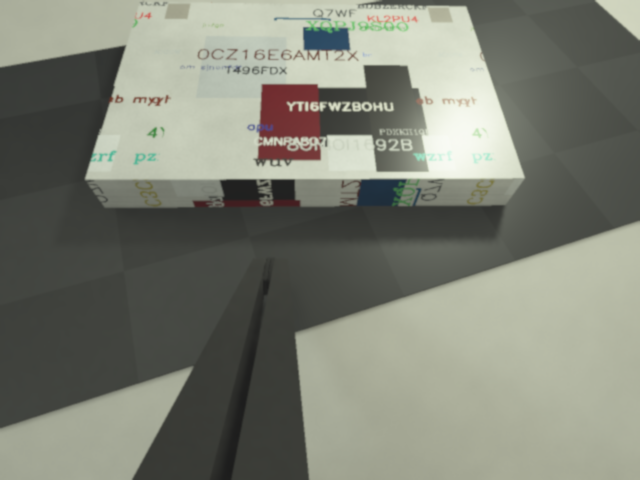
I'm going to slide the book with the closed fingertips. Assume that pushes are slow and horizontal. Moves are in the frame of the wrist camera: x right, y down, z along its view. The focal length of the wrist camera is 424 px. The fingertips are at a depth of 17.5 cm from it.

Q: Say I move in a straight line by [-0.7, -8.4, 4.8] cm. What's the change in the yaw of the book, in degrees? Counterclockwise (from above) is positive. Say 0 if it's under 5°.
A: -14

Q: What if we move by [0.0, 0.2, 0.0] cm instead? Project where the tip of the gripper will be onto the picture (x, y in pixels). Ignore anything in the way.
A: [270, 270]
